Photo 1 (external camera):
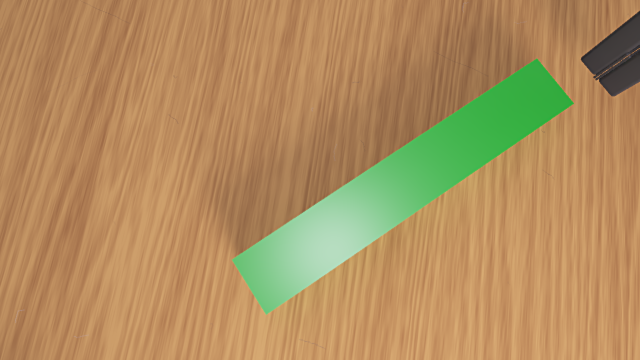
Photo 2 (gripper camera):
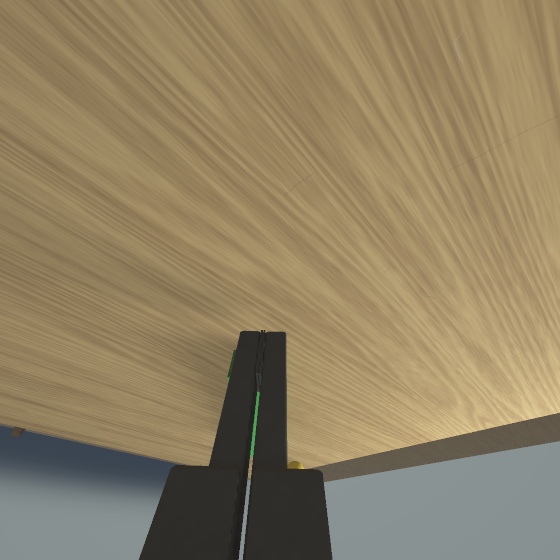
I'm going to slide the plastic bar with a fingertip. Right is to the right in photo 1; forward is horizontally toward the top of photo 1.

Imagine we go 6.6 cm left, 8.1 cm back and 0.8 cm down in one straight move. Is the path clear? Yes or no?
No
